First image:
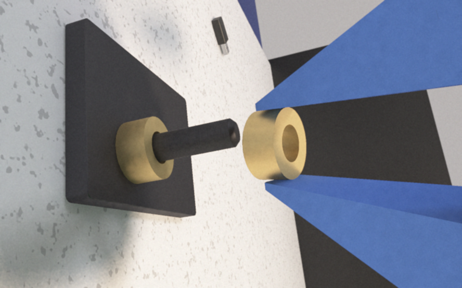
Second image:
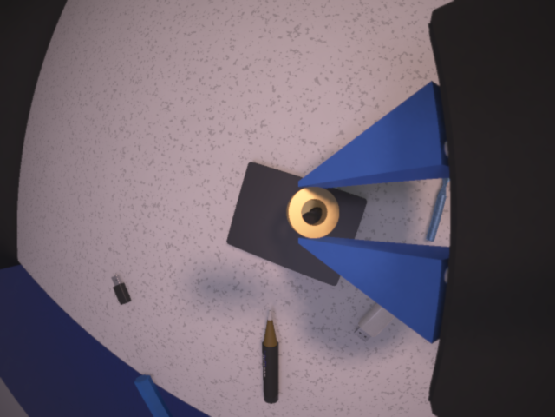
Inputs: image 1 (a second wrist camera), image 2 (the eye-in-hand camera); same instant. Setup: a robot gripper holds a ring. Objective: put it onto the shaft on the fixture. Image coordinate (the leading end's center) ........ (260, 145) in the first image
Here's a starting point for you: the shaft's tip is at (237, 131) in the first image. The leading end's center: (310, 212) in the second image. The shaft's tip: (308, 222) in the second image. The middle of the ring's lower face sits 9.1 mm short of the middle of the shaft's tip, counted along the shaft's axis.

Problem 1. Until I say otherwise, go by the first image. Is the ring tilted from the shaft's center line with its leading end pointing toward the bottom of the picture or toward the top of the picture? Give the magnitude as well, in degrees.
6° up
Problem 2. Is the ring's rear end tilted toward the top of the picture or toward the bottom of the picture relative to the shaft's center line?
Down
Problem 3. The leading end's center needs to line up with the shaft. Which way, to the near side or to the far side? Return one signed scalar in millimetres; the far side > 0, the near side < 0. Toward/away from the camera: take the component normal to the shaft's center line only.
2.4
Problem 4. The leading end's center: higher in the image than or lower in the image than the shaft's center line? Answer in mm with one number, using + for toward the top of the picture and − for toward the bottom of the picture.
-7.4
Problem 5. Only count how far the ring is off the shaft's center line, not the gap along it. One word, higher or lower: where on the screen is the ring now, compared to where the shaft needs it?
lower
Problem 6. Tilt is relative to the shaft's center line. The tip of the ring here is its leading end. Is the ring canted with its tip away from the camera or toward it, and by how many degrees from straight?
Tip away from the camera, 20°
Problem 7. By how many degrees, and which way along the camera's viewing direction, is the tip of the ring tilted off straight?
20° away from the camera
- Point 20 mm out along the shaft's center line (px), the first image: (284, 122)
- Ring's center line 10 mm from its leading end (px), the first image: (282, 143)
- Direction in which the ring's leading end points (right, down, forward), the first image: [-0.82, 0.06, 0.57]
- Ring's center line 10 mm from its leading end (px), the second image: (313, 212)
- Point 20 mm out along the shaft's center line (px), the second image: (301, 227)
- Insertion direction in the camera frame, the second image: [0.29, -0.09, 0.95]
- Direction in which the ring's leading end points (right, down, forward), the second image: [-0.06, 0.00, 1.00]
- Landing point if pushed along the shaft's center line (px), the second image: (312, 211)
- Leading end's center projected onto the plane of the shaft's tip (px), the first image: (239, 149)
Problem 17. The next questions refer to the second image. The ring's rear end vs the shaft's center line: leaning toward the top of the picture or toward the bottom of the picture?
Up
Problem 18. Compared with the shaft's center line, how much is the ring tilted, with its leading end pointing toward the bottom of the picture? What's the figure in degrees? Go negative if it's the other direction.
5
